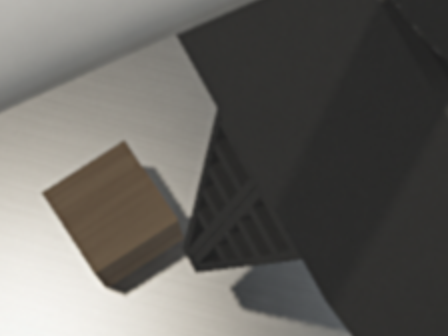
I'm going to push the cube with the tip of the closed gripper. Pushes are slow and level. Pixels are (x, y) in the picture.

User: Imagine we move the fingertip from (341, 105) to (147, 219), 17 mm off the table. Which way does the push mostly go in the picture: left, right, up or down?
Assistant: left

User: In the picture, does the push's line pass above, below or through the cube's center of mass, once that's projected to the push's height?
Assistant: Below it

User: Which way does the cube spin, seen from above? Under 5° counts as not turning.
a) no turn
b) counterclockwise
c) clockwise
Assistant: c
